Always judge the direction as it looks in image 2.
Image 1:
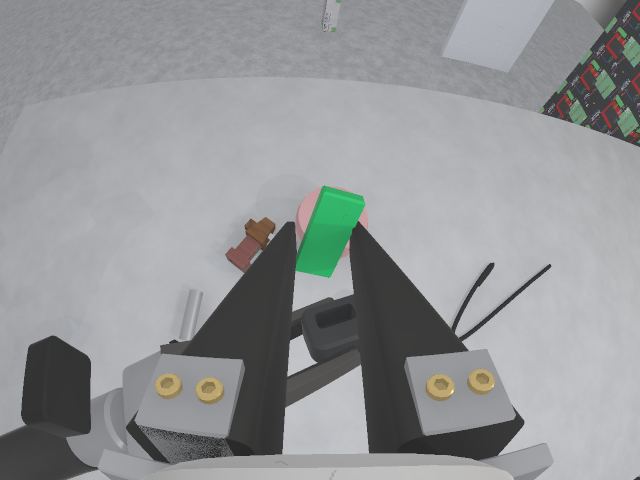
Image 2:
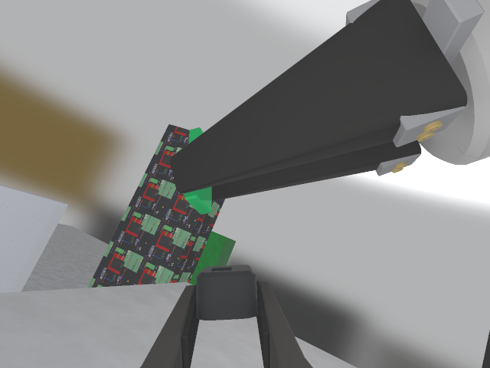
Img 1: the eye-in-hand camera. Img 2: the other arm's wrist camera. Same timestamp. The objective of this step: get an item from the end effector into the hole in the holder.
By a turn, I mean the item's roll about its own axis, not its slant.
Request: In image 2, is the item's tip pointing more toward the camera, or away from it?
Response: toward

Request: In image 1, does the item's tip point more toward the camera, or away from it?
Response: away

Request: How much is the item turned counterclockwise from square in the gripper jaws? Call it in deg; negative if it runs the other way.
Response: -3
